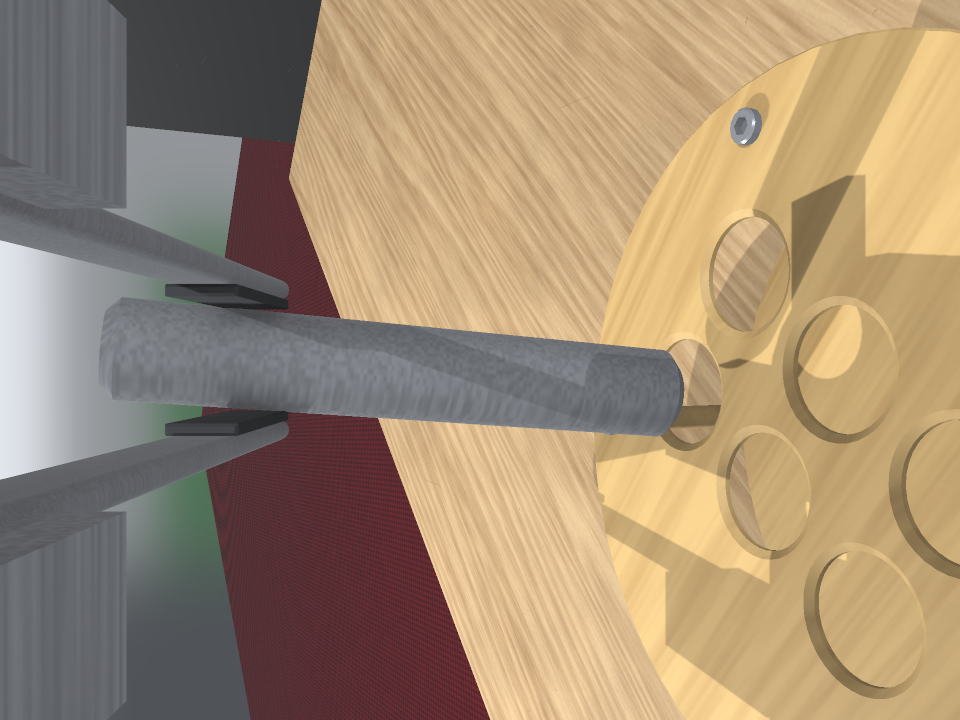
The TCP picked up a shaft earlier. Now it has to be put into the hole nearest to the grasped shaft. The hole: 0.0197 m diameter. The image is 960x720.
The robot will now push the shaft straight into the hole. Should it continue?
Not yet. Tilt the shaft's rear end 5 degrees toward the bottom of the picture and 8 degrees toward the viewer, pivoting on its leading end. Move the shaft 5 mm away from the viewer. Then push it straight in.
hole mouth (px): (682, 391)
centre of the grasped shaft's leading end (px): (667, 393)
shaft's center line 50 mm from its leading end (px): (393, 371)
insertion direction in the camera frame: [0.90, 0.00, 0.44]
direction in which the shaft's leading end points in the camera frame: [0.95, 0.08, 0.30]
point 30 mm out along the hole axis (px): (543, 394)
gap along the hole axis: 8 mm
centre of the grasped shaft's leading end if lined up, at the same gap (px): (649, 391)
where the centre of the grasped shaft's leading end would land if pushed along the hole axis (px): (701, 393)
